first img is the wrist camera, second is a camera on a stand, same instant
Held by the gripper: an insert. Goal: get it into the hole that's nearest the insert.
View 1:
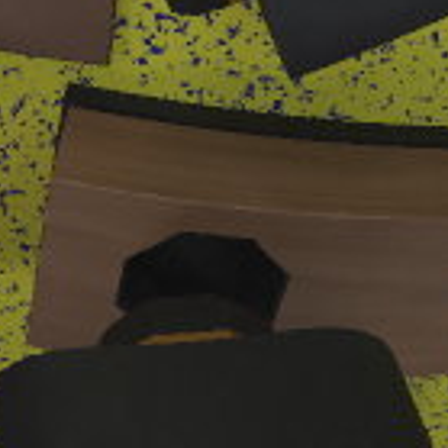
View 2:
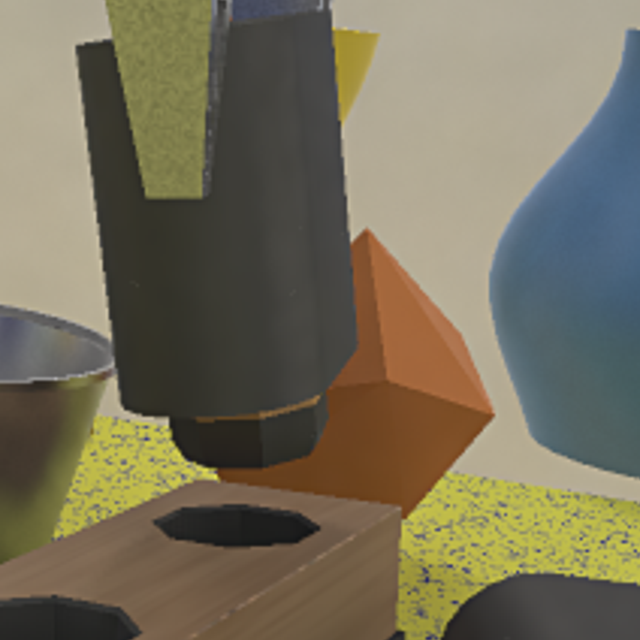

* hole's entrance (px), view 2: [236, 524]
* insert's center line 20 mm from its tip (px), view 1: [199, 437]
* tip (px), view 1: [183, 337]
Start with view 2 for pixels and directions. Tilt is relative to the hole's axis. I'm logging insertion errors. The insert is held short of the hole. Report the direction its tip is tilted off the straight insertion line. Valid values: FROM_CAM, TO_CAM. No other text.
FROM_CAM
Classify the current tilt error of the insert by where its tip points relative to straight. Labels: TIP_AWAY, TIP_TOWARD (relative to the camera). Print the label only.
TIP_AWAY
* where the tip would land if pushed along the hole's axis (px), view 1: [183, 286]
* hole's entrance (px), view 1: [201, 292]
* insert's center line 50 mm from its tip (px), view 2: [222, 162]
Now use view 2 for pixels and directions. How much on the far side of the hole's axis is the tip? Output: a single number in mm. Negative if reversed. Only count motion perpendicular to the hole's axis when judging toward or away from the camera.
2.6
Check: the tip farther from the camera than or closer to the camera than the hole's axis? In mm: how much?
farther, 2.6 mm
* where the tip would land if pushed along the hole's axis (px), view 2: [250, 521]
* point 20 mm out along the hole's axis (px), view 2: [239, 412]
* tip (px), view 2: [252, 449]
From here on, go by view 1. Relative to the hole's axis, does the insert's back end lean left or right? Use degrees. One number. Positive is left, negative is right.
-5.5
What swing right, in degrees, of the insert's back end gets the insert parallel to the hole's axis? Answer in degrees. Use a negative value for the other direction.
-5.5
